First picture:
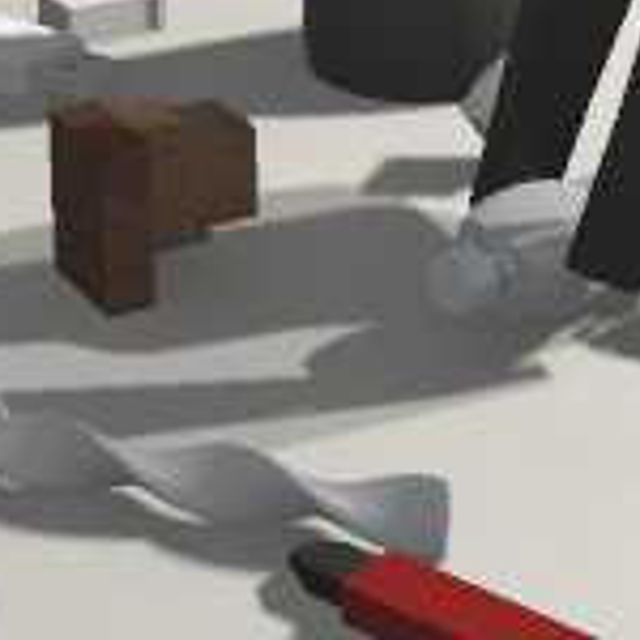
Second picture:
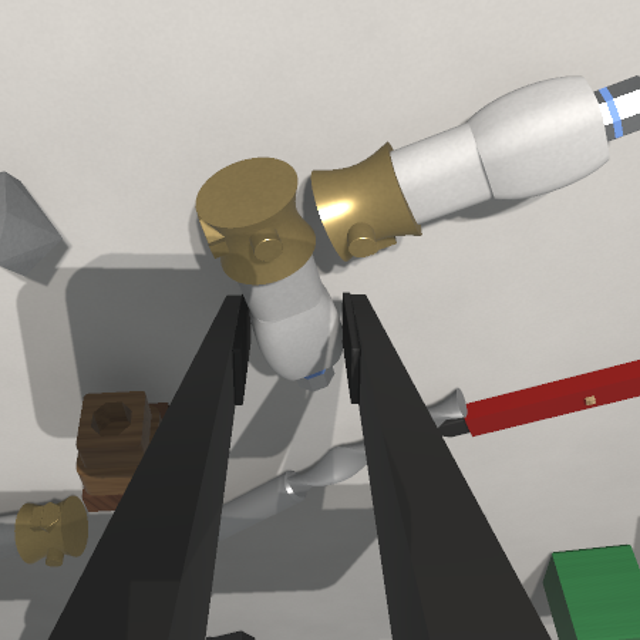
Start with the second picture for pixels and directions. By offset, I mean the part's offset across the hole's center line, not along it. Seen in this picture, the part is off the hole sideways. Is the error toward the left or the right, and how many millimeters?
Toward the right, 47.8 mm

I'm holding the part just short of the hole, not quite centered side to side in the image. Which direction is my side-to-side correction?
Leftward.

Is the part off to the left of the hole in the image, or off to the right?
It's off to the right.

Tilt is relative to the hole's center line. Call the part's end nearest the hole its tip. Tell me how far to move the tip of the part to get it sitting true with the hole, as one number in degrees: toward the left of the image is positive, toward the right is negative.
13°
